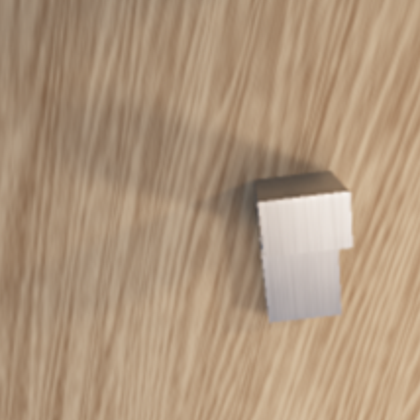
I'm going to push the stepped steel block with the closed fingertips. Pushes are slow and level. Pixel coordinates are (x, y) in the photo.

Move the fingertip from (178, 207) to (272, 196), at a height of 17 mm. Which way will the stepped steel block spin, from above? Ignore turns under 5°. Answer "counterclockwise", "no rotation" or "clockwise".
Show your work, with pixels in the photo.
In the photo, it goes mostly right.
The center of mass is at (299, 230).
The push's line passes above the center of mass.
Pushing right, above the center of mass, turns it clockwise.
Answer: clockwise
